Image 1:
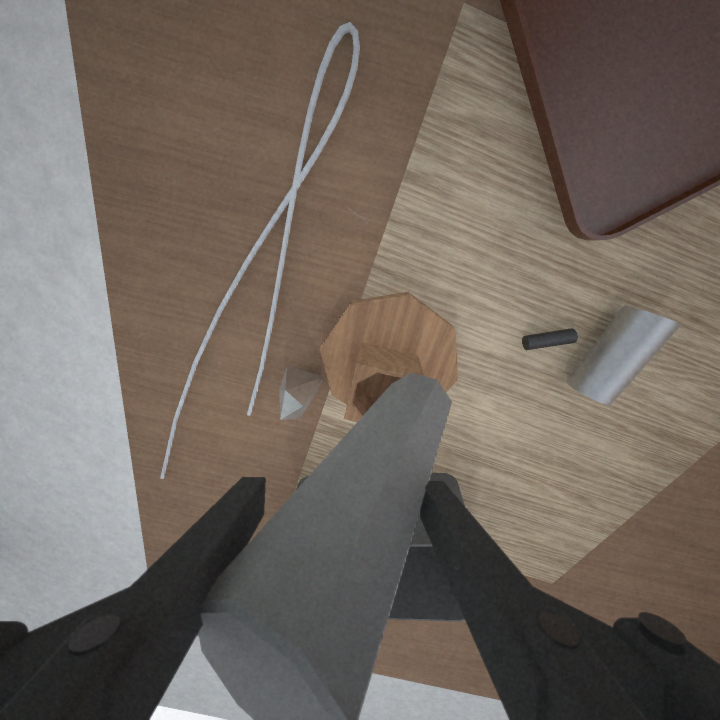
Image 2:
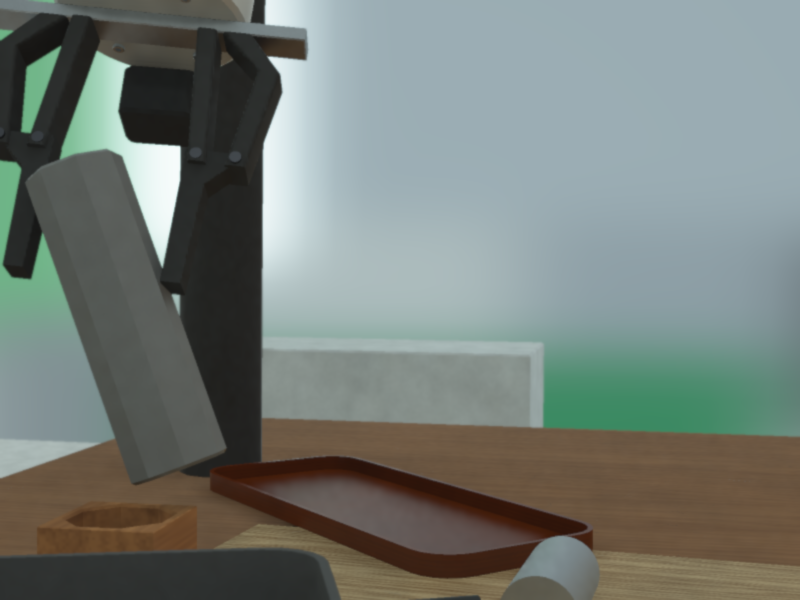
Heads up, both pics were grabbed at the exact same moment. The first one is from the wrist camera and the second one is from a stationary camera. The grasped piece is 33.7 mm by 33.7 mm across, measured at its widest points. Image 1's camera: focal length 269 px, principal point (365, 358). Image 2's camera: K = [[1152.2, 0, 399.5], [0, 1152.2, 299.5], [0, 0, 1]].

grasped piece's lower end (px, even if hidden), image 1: (418, 402)
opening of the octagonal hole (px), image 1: (382, 400)
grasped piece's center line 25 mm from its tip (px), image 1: (406, 424)
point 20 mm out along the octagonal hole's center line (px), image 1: (382, 419)
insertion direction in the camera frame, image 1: [0.07, -0.40, 0.91]
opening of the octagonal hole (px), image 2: (120, 515)
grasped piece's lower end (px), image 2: (180, 468)
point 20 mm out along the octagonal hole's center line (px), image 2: (120, 459)
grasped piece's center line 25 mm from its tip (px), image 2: (157, 404)
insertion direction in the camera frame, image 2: [-0.01, 1.00, 0.04]
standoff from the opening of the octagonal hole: 15.1 mm
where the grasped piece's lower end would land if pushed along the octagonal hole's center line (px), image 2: (180, 509)
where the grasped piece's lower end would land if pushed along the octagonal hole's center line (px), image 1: (415, 388)

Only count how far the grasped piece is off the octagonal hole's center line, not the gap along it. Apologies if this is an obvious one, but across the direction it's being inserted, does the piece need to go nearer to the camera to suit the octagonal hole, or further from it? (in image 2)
nearer

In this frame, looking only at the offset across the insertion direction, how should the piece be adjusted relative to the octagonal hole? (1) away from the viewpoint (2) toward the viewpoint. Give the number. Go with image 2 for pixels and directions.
2

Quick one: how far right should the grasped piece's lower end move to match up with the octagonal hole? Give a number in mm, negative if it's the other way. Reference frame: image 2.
-21.4

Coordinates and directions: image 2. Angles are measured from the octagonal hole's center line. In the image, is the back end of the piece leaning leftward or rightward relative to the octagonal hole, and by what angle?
Leftward, 19°

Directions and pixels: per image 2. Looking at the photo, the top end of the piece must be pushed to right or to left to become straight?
right

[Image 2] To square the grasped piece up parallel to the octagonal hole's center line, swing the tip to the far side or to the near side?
far side

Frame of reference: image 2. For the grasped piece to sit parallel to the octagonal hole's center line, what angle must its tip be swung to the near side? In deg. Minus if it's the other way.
-9

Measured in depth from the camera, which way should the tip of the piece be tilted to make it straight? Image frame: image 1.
Toward the camera

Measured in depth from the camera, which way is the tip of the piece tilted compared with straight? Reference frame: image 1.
Away from the camera
